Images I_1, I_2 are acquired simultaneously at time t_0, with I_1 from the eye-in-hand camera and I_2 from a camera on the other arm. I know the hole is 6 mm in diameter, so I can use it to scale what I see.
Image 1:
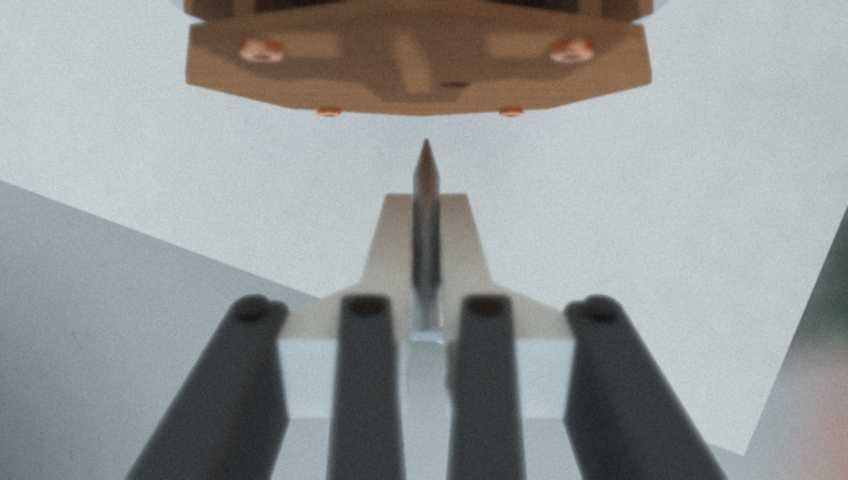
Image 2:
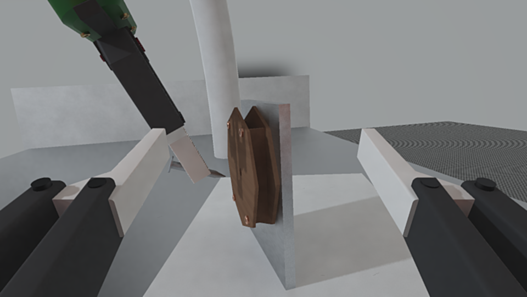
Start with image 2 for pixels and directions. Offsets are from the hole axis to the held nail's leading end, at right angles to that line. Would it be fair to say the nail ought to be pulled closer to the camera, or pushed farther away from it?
pulled
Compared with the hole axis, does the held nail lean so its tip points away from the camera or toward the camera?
away
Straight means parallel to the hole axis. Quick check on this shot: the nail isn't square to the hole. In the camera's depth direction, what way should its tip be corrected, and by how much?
Toward the camera, 6°
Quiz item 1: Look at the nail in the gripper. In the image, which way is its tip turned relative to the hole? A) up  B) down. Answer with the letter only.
B
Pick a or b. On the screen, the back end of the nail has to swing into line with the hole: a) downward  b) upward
a
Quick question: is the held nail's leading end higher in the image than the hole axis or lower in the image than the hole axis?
lower
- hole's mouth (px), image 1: [454, 84]
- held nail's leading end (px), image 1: [426, 139]
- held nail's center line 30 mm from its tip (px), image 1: [426, 283]
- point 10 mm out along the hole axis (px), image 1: [454, 136]
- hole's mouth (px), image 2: [240, 171]
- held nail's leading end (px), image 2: [225, 176]
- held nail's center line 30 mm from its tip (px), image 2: [184, 167]
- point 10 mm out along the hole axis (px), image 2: [226, 173]
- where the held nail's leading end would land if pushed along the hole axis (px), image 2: [239, 174]
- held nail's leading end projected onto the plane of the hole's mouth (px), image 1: [426, 88]
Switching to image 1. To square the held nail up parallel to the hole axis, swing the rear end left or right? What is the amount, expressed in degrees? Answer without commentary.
0 deg
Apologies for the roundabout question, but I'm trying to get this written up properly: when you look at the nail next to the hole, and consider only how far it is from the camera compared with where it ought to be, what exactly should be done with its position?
Move it closer to the camera
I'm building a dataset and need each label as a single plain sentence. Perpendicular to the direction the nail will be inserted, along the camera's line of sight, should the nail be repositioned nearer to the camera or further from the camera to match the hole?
It should be repositioned nearer to the camera.
